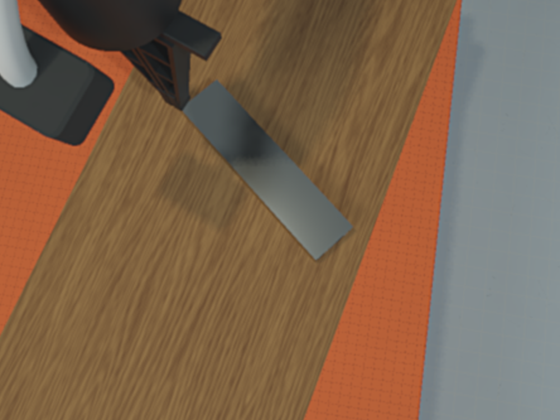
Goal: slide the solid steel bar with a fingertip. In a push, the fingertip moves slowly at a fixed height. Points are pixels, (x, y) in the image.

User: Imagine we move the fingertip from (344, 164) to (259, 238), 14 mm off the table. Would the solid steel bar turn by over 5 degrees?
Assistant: Yes
